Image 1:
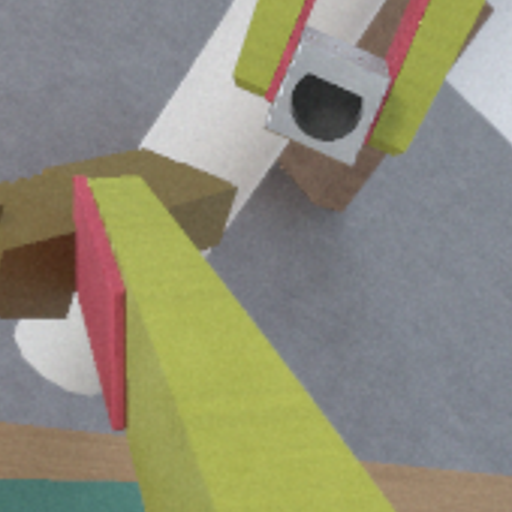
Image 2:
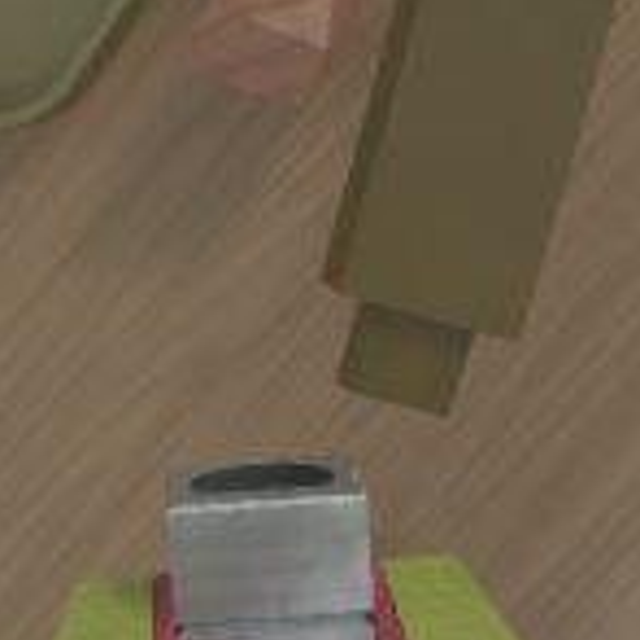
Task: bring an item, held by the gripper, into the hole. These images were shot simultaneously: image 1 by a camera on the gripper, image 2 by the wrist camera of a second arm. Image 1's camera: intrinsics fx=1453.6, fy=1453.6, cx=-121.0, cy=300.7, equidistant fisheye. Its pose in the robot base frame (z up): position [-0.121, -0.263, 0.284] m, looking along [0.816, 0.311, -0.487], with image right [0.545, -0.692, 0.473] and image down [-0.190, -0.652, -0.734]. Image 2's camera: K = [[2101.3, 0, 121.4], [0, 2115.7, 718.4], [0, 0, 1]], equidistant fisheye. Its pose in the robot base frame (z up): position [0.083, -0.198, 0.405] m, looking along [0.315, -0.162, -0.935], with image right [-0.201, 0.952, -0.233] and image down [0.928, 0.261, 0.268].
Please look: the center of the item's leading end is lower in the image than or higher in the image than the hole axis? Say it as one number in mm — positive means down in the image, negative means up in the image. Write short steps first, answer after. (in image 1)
Tip at (203,189), hole at (326,104)
Gap along the axis ≈ 2.0 mm
Pushed straight in, it lands at (204,187)
Its miss has a component of 92.3 px down in the image
Scale that way ≈ 5.73 px/mm
Offset = 92.3 / 5.73 = 16.1 mm
So: +16.1
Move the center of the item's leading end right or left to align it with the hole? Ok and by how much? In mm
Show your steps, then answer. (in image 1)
Tip at (203,189), hole at (326,104)
Gap along the axis ≈ 2.0 mm
Pushed straight in, it lands at (204,187)
Its miss has a component of 116.7 px left
Scale that way ≈ 5.81 px/mm
Offset = 116.7 / 5.81 = 20.1 mm
So: 20.1 mm right
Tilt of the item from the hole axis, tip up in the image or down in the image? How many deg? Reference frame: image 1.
5 degrees down
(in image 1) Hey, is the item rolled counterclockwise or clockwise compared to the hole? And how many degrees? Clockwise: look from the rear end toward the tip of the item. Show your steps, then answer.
Across its tip, its midline runs from (196,212) to (210,166)
Matched to the hole, that would run from (194,211) to (212,167)
So it's rolled about 6° counterclockwise
So: 6 degrees counterclockwise
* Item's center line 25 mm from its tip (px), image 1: (139,207)
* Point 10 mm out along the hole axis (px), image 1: (326,115)
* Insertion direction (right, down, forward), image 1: [0.30, -0.31, 0.90]
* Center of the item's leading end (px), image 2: (392,399)
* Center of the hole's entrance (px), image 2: (261,479)
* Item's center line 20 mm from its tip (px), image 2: (450,197)
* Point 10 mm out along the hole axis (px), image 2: (253,364)
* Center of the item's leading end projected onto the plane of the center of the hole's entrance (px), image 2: (393,419)
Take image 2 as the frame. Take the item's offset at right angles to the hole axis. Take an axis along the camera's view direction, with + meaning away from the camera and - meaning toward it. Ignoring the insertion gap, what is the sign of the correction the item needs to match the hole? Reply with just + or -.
-
